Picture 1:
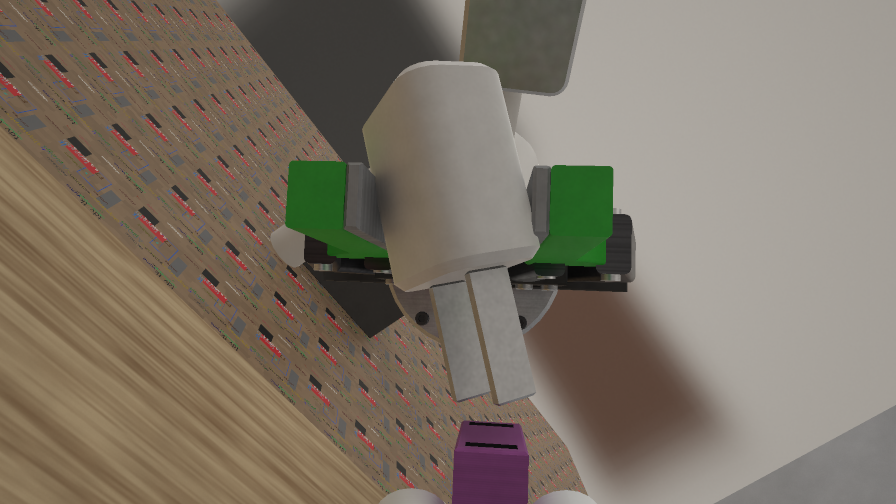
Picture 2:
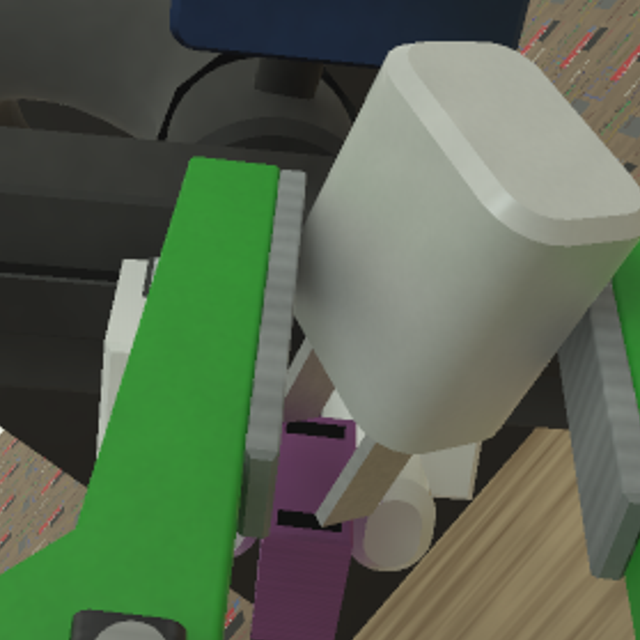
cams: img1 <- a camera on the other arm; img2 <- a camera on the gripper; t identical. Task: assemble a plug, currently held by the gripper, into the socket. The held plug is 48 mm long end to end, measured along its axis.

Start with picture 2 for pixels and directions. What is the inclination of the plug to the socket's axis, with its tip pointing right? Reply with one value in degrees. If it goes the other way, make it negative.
-15
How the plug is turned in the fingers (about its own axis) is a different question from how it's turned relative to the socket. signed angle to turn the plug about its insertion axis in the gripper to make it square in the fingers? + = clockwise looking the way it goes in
+31°
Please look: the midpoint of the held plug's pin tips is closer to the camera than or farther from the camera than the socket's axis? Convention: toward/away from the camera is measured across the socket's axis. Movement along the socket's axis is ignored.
closer
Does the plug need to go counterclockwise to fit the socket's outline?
No
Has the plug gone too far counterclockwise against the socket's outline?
Yes
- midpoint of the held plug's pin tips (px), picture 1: (492, 399)
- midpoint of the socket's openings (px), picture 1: (491, 434)
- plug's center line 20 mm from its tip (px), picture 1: (463, 269)
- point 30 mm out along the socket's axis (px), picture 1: (498, 227)
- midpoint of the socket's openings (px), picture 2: (312, 473)
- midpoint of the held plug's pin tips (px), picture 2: (315, 466)
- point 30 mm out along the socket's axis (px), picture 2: (344, 272)
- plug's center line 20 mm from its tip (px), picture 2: (388, 345)
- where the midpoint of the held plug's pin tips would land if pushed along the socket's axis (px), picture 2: (311, 492)
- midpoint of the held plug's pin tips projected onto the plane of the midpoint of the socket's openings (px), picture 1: (491, 430)
